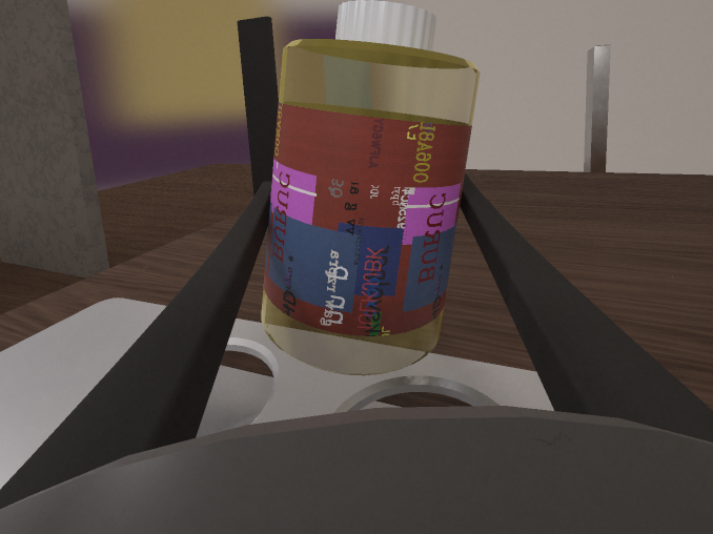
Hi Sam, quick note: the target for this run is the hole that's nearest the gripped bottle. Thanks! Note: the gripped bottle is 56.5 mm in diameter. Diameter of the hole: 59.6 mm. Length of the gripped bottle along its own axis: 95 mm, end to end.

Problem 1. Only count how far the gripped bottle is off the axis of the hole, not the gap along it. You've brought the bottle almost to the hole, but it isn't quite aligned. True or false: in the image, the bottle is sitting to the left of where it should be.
True
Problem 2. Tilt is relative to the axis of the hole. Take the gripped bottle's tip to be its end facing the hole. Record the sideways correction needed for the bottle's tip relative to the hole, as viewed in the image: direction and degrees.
Right, 10°
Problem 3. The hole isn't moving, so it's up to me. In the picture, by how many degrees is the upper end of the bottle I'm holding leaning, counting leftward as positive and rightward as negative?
-10°
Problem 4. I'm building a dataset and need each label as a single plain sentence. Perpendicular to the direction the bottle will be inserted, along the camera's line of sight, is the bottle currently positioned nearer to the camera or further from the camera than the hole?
It is positioned further from the camera.
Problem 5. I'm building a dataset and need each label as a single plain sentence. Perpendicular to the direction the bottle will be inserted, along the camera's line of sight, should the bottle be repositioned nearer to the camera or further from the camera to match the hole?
It should be repositioned nearer to the camera.
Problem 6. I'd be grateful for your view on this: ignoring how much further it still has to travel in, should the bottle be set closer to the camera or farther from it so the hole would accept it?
closer
